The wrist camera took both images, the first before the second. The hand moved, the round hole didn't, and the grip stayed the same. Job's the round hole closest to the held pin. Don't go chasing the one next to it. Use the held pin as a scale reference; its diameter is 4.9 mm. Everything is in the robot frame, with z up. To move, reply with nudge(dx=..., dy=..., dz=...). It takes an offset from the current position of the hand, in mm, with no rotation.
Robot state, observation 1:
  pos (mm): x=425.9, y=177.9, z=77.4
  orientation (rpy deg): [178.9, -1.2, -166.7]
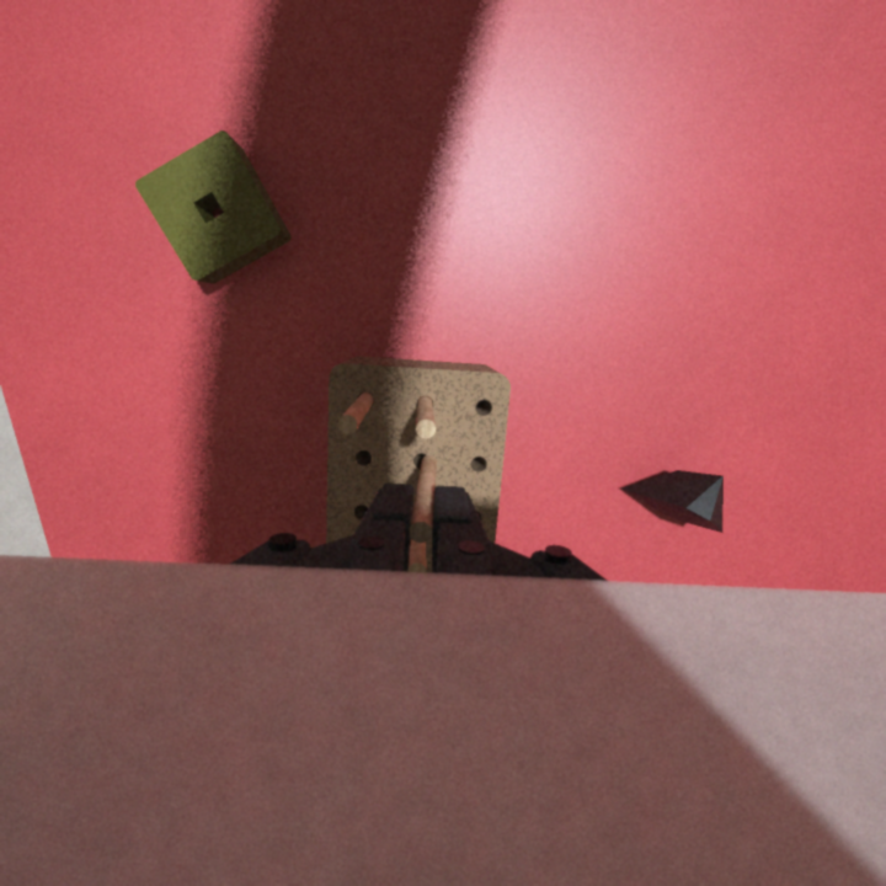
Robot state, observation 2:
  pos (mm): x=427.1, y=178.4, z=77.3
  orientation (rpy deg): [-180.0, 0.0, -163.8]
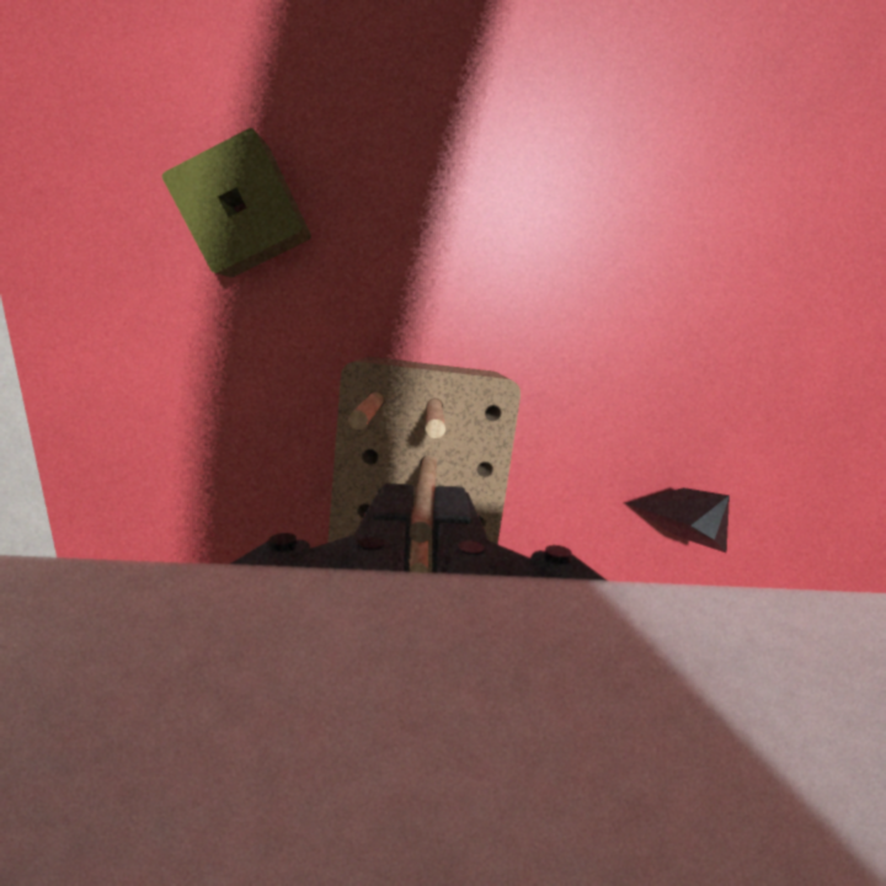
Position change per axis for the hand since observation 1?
x=1.2, y=0.5, z=-0.1

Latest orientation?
[-180.0, 0.0, -163.8]

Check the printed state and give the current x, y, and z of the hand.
x=427.1, y=178.4, z=77.3
